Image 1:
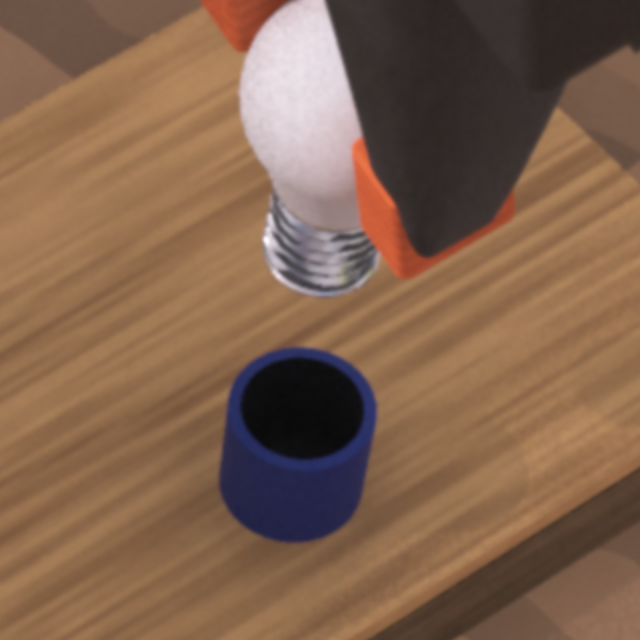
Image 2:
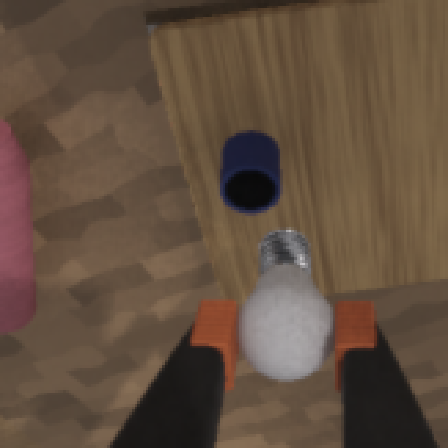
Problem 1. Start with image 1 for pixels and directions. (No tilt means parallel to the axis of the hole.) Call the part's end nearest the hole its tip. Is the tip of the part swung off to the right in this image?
No.
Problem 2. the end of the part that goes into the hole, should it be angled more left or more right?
right
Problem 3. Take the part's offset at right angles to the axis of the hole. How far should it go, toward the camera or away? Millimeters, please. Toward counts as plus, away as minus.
+9.4 mm
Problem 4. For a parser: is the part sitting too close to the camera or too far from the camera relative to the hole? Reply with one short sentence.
It is too far from the camera.
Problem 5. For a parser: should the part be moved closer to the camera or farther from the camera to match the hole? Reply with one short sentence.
It should be moved closer to the camera.
